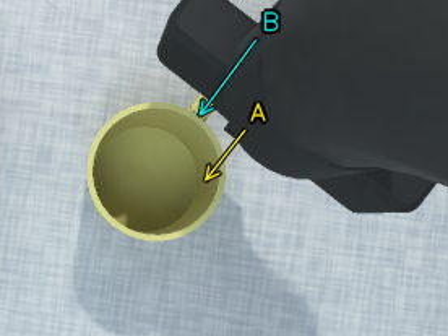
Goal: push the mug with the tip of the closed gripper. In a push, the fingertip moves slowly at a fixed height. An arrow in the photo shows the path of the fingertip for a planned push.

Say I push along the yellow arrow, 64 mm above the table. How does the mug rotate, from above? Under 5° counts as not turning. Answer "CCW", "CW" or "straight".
CW
